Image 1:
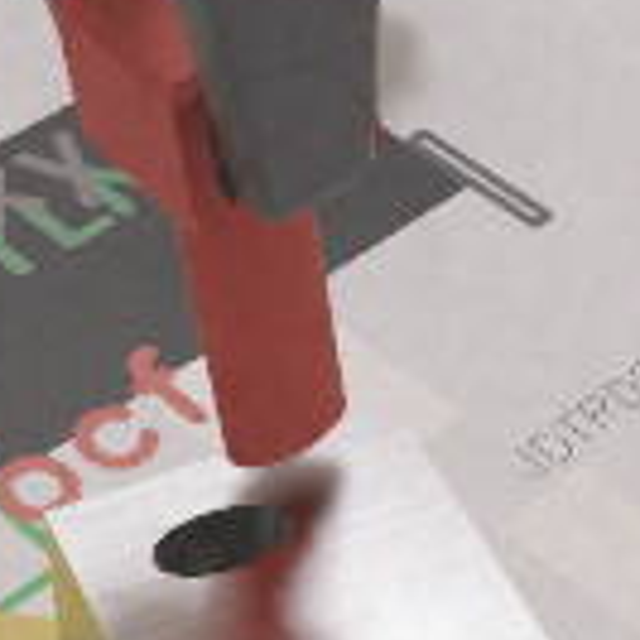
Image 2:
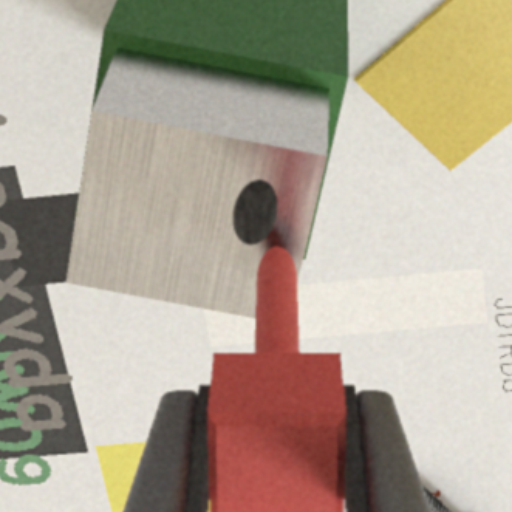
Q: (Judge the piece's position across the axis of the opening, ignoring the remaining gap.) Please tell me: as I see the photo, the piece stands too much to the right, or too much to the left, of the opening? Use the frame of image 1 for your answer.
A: Too much to the right
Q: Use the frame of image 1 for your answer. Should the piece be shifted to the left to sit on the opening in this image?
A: Yes
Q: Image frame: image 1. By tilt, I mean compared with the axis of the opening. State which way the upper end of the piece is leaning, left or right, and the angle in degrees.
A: Left, 7 degrees
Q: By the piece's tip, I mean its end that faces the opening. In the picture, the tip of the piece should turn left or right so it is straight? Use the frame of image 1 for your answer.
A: left
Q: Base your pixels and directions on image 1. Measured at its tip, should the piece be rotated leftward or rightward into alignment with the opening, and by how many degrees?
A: Leftward, 7°
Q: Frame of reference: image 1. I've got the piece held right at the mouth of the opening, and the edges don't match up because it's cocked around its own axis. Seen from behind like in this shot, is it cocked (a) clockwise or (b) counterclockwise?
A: b
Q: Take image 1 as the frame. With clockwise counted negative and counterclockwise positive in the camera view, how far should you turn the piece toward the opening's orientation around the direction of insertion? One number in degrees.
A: -11°
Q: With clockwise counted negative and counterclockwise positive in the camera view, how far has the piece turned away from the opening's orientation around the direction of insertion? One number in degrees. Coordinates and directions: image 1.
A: +11°
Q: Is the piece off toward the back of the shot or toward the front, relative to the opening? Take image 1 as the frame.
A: Toward the back
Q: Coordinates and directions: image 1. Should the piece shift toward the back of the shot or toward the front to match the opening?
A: Toward the front
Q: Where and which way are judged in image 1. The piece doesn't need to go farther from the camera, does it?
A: No, it doesn't.
